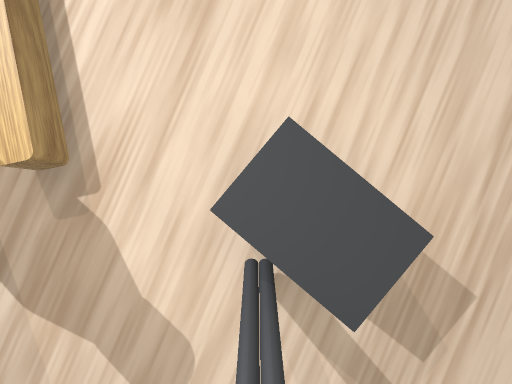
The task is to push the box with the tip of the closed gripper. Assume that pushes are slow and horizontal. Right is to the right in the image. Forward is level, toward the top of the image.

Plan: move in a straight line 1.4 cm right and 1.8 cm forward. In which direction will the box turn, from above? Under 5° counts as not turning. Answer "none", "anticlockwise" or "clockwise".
none
